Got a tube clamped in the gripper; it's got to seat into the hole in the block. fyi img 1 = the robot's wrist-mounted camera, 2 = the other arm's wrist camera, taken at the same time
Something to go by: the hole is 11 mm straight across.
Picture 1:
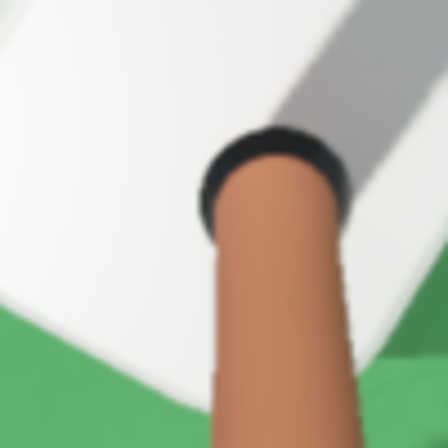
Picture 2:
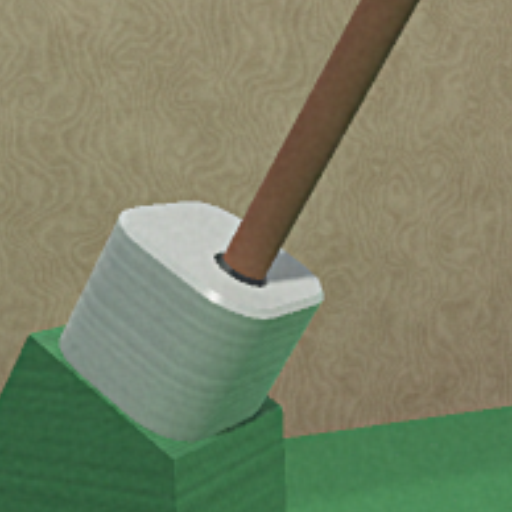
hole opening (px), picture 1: [275, 201]
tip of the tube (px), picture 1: [276, 216]
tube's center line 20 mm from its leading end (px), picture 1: [280, 308]
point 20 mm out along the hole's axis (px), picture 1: [279, 291]
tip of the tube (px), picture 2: [244, 265]
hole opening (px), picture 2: [241, 269]
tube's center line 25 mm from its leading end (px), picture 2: [309, 146]
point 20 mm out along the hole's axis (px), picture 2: [292, 175]
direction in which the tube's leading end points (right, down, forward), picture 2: [-0.45, 0.82, 0.36]
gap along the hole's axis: 1 mm
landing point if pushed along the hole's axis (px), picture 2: [241, 271]
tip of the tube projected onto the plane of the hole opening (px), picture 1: [276, 211]
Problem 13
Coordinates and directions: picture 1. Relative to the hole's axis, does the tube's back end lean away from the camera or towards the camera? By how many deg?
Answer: 0.0°
